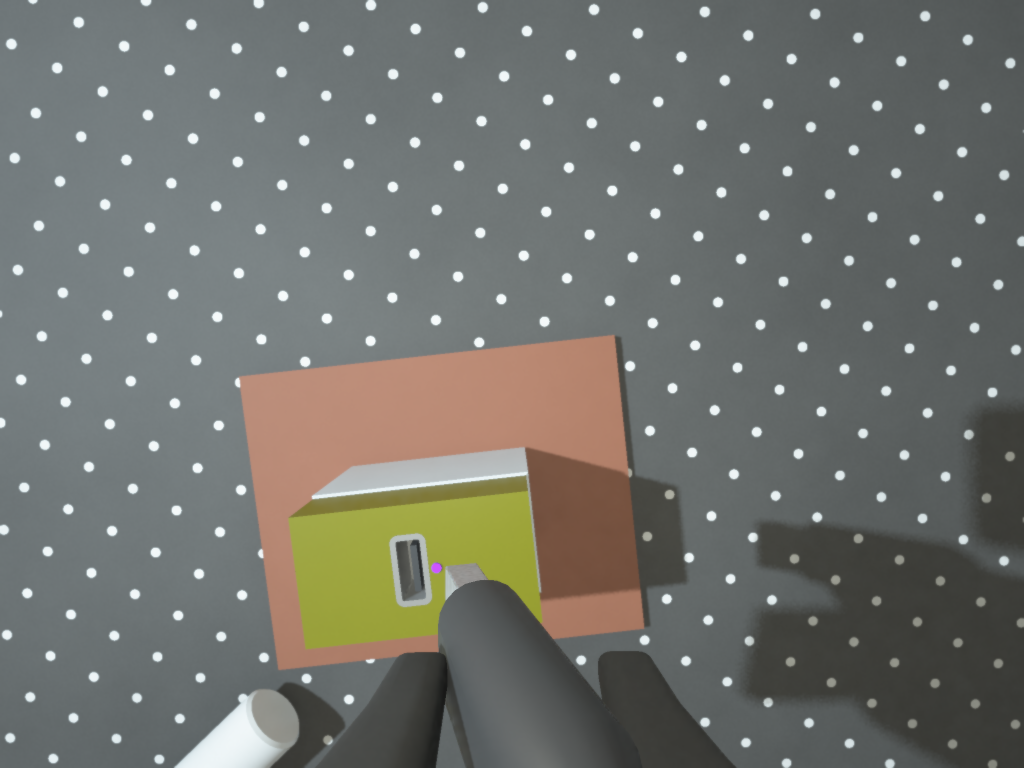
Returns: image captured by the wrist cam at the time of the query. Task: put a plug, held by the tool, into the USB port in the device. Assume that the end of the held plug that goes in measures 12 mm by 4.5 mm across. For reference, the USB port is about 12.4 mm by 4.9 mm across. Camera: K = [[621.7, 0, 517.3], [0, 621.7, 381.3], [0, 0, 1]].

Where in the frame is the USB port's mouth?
(410, 570)

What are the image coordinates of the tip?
(461, 607)

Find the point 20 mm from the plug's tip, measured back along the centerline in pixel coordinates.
(497, 675)

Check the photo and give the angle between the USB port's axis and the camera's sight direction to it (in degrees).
22

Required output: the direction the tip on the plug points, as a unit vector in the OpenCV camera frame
[-0.28, -0.01, 0.96]

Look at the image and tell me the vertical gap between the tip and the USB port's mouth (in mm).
40.4

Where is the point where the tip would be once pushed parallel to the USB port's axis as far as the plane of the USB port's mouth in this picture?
(477, 524)

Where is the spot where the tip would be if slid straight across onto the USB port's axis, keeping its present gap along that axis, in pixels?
(363, 674)

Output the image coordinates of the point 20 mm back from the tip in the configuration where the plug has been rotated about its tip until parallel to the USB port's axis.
(446, 686)

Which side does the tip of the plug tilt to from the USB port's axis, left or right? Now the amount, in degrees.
14° left

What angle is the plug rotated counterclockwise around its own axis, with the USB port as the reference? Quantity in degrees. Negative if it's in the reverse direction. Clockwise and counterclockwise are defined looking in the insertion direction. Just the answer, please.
-6

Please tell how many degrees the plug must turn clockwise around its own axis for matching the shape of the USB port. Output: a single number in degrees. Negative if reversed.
-6

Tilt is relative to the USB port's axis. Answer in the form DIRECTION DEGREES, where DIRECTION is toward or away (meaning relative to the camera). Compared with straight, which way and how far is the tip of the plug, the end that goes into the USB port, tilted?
away 7

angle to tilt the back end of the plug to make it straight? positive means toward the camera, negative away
-7°

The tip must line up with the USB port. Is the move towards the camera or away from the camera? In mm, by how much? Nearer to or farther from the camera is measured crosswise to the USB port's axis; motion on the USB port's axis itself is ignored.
13.2 mm away

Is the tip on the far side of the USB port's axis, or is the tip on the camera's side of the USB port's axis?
Camera's side
